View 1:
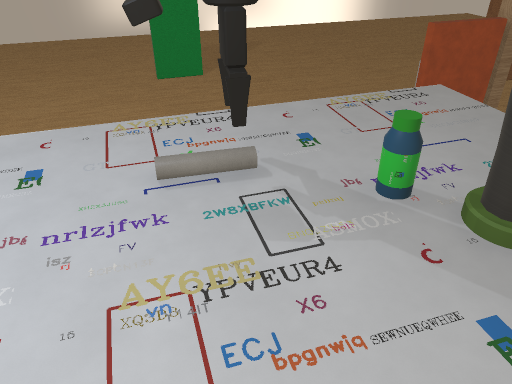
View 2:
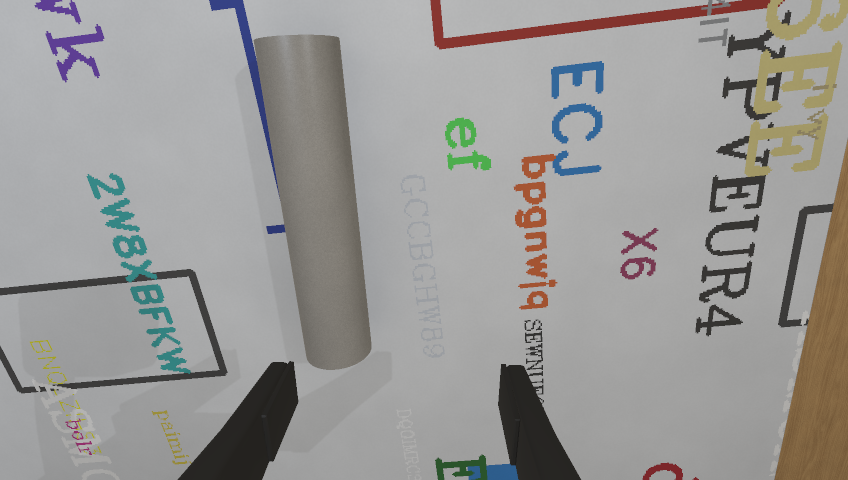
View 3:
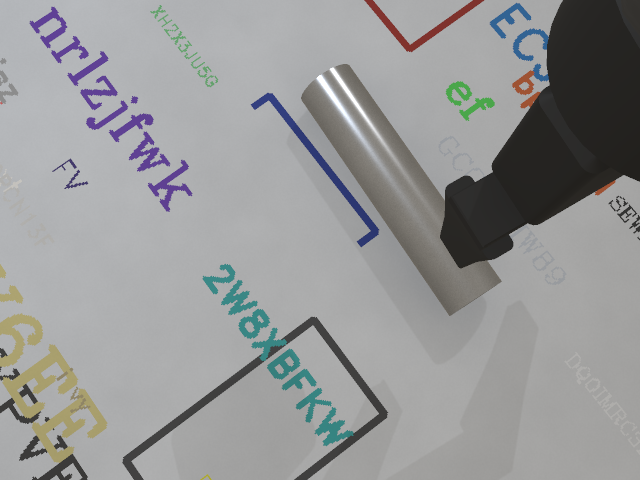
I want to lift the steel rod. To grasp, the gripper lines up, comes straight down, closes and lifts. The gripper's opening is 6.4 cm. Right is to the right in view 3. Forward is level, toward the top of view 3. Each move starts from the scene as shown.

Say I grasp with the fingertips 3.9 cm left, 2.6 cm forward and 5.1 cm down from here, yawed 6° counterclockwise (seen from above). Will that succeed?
Yes

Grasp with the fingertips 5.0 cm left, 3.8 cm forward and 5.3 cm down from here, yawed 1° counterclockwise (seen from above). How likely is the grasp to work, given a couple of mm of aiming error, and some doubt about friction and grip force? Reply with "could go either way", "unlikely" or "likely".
likely

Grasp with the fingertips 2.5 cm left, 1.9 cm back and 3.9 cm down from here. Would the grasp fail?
Yes.

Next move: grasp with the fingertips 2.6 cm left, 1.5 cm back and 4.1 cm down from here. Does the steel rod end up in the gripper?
No.

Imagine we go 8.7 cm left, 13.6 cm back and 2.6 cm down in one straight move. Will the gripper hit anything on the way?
No.

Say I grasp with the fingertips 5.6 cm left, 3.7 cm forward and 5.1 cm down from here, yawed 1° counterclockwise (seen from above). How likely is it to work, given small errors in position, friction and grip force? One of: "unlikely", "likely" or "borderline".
likely

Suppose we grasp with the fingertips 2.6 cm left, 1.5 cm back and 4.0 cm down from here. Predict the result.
It slips out of the fingers as they lift.

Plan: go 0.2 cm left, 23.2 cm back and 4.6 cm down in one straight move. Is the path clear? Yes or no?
No

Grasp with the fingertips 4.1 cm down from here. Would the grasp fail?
Yes.

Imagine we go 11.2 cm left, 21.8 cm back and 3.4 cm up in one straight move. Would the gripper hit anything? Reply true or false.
false
